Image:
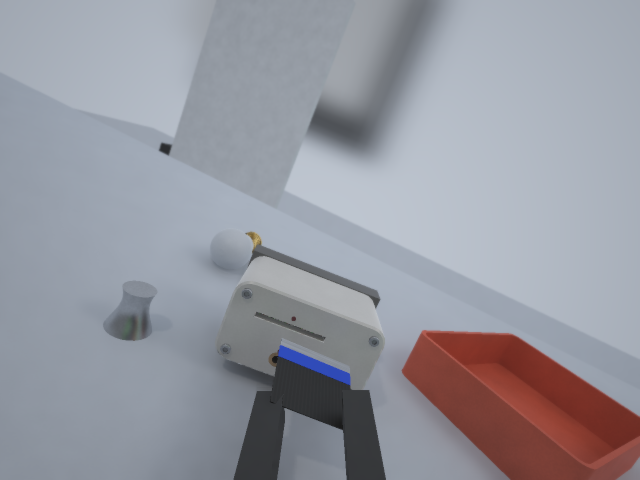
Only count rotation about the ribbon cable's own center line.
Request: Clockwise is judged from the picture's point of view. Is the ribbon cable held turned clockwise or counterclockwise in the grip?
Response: clockwise

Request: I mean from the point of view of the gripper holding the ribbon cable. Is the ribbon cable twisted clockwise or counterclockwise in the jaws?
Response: clockwise

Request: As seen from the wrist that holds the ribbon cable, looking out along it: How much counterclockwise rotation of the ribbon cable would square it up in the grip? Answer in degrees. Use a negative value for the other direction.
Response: 28

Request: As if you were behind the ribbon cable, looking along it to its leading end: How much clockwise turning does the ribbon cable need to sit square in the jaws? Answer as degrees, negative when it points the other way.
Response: -28
